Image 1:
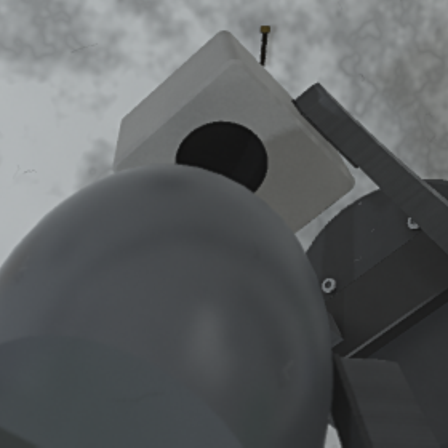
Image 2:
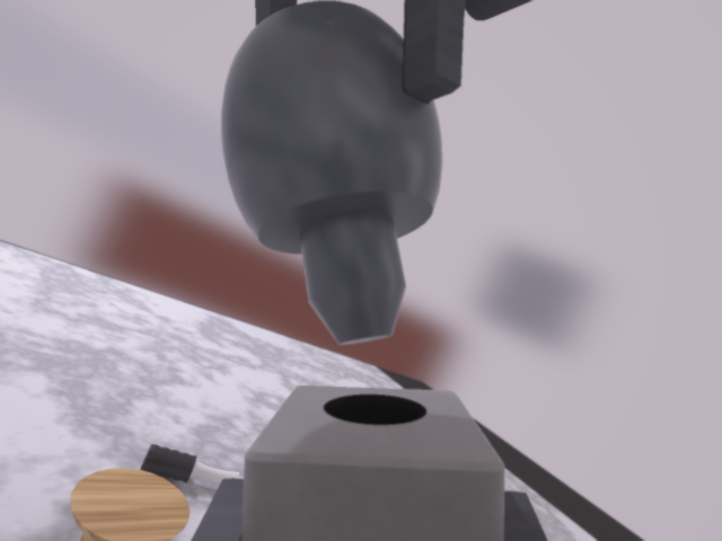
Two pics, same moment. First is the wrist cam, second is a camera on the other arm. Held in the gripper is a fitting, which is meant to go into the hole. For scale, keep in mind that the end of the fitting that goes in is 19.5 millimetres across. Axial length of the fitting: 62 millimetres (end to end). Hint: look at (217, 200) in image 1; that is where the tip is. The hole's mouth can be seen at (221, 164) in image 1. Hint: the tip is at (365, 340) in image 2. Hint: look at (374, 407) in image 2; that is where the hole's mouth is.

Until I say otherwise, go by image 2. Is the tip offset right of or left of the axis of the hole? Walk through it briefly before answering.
Tip at (365, 340), hole at (374, 407)
Gap along the axis ≈ 12.9 mm
Pushed straight in, it lands at (363, 407)
Its miss has a component of 11.3 px left
Scale that way ≈ 5.19 px/mm
Offset = 11.3 / 5.19 = 2.2 mm
Final answer: Left
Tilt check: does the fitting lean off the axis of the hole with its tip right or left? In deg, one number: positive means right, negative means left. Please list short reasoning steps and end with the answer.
Tip at (365, 340)
50 mm back along its center line: (327, 112)
If it were straight, that would be at (372, 83)
The difference has a component of 47.4 px left
At about 4.82 px/mm, that's 47.4 / 4.82 = 9.8 mm
Its rear end leans asin(9.8 / 50) = 11° that way, so its tip points right
Final answer: 11
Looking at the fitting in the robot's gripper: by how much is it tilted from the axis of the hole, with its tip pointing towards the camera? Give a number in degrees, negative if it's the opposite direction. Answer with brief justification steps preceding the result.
If it were straight, the fitting would be seen about 82° from end-on
It's seen about 94° from end-on
Its rear end leans 94 - 82 = 12° away from the camera, so its tip points towards the camera
Final answer: 12
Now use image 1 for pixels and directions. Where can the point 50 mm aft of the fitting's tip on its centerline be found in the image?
(133, 396)
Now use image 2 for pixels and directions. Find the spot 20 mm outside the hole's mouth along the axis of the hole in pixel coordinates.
(377, 303)
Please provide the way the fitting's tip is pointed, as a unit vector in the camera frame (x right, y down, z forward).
[0.16, 0.96, -0.22]
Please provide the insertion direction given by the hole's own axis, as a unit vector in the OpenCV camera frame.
[-0.03, 1.00, -0.02]
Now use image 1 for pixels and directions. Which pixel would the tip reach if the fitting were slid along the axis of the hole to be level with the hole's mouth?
(213, 170)
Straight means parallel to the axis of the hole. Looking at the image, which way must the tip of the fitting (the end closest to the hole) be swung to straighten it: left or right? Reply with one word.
left
